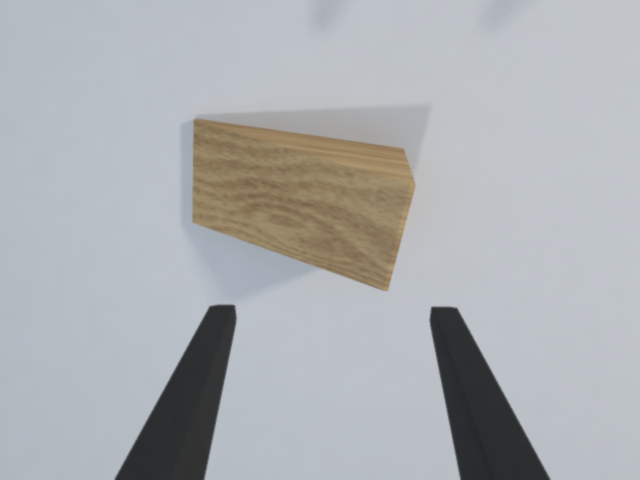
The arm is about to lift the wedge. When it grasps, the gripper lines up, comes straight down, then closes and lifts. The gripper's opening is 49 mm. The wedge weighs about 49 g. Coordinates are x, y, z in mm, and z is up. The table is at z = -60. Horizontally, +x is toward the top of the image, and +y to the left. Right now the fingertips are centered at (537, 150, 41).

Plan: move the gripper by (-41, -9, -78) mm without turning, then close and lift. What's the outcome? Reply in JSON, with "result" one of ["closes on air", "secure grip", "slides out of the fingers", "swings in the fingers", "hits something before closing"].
{"result": "slides out of the fingers"}

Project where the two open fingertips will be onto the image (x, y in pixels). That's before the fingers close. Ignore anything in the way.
(296, 270) and (411, 271)

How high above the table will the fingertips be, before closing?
22 mm
